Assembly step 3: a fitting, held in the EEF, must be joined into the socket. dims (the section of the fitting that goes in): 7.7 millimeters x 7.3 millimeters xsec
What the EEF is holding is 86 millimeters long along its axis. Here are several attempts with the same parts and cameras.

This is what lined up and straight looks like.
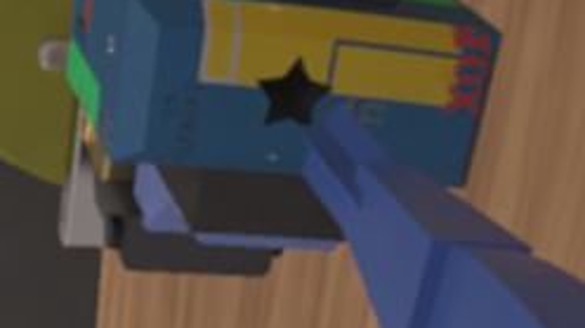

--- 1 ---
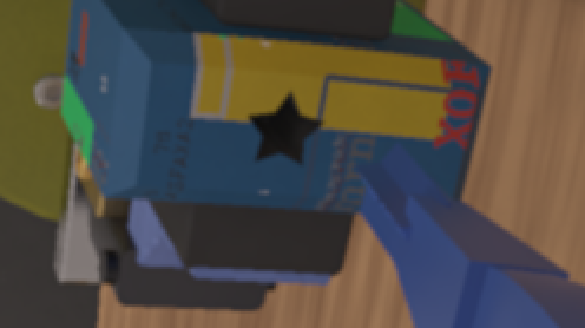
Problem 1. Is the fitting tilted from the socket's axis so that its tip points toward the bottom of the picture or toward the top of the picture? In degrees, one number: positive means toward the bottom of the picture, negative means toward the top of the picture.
1.5

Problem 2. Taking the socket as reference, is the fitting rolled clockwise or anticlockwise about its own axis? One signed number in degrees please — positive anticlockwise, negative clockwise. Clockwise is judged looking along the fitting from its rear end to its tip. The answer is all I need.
0.0

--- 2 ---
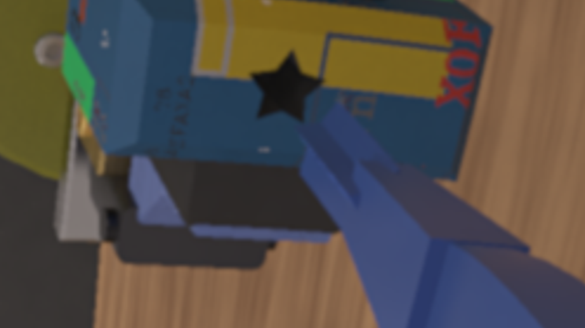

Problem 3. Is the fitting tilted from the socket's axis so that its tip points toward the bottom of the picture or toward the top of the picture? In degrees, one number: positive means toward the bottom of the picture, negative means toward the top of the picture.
-0.1

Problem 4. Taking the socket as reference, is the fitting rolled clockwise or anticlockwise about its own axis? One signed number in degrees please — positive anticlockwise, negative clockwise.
0.0

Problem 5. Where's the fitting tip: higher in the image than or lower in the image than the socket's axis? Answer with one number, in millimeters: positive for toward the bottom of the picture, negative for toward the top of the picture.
0.0

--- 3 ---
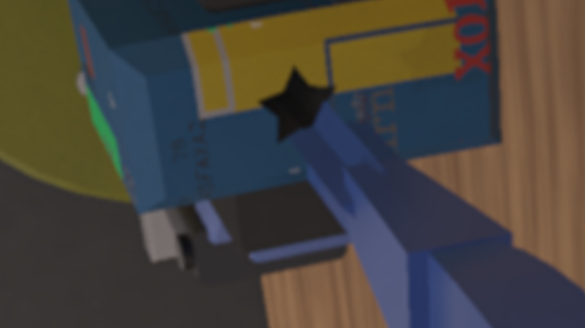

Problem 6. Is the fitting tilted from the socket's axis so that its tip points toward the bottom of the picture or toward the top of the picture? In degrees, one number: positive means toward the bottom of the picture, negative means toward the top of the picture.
-0.1

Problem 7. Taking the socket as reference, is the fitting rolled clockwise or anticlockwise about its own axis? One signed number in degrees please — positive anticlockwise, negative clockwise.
0.0

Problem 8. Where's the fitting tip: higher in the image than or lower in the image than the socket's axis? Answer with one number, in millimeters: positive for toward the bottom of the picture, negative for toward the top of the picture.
-0.1

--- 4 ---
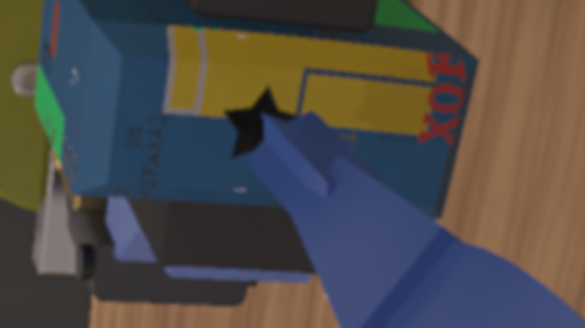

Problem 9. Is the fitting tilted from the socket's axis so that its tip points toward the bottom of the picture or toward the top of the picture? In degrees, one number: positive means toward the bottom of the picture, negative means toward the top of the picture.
0.0

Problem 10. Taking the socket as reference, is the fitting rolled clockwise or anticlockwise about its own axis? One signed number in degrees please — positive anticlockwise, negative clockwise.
-28.6

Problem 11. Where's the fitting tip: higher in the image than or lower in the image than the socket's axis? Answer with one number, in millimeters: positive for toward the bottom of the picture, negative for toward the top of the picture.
-1.3
